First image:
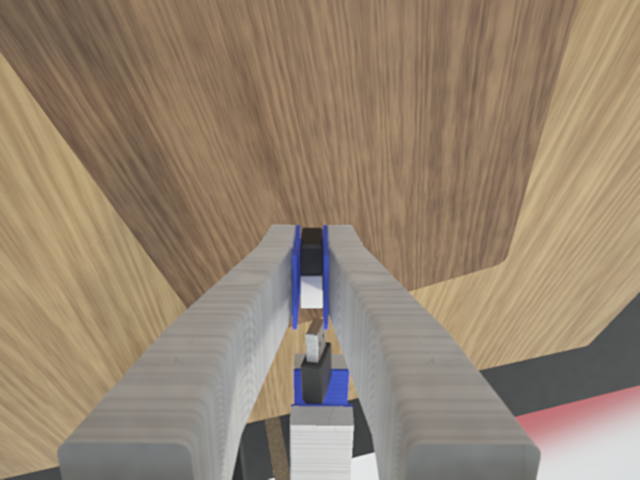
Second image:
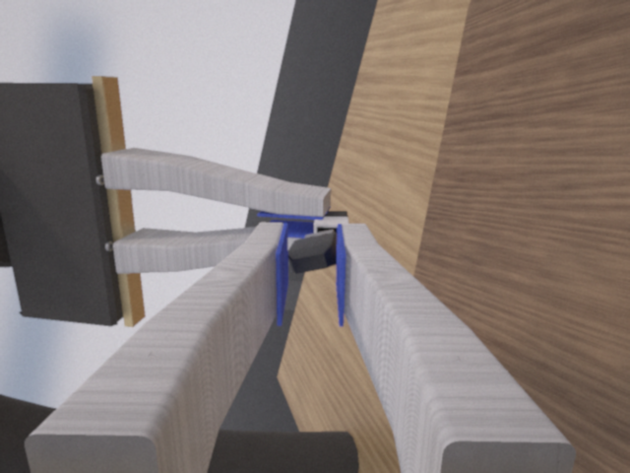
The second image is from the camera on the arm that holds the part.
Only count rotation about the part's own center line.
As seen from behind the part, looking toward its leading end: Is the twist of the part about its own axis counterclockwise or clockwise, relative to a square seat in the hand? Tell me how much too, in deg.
counterclockwise, 14 degrees

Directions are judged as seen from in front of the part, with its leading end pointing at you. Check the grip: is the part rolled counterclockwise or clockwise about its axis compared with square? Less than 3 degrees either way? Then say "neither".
clockwise

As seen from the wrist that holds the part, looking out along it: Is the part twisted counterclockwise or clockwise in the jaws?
counterclockwise
